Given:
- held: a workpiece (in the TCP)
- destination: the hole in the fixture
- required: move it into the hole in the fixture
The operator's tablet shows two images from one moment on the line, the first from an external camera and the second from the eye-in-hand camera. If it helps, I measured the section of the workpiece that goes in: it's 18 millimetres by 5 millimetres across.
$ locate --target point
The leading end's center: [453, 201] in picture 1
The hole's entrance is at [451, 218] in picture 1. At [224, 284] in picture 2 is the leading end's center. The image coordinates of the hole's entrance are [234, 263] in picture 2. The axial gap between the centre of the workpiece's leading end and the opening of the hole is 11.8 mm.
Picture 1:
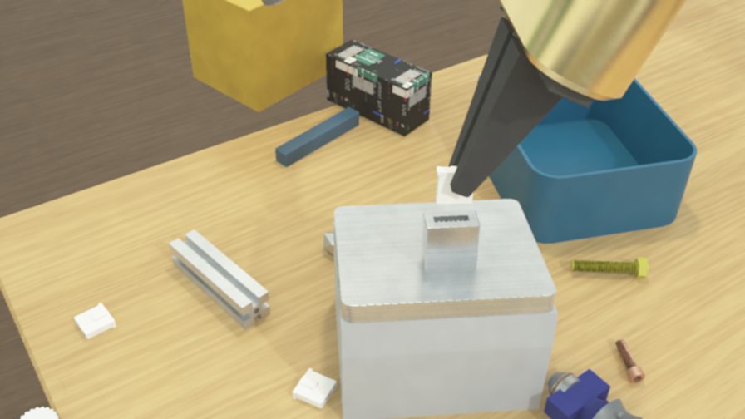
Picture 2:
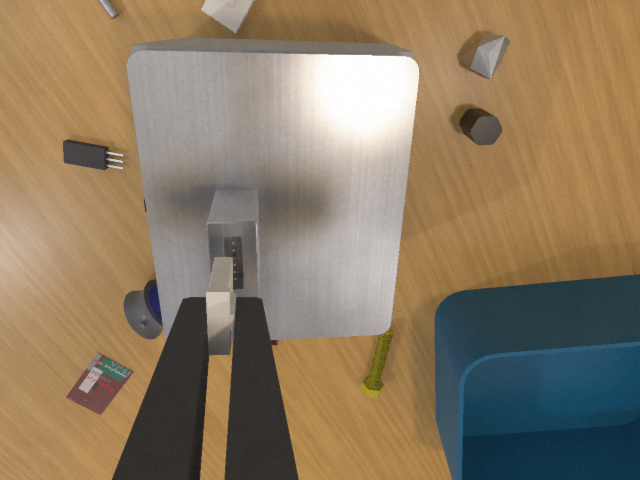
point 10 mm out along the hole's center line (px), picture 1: [452, 202]
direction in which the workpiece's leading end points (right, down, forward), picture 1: [-0.04, 0.84, 0.54]
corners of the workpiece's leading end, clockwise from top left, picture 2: [214, 256], [232, 256], [233, 310], [216, 310]
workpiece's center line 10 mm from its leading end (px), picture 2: [221, 304]
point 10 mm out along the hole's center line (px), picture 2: [232, 280]
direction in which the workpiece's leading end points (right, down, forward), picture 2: [-0.11, -0.46, 0.88]
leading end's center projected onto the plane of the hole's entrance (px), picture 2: [227, 264]
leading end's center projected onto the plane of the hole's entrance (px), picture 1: [452, 220]

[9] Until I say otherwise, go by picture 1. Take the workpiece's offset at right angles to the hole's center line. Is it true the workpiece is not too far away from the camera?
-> Yes

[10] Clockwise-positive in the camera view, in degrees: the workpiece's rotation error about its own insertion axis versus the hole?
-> 2°

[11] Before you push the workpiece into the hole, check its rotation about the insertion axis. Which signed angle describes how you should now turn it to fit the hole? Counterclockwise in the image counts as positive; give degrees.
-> +2°
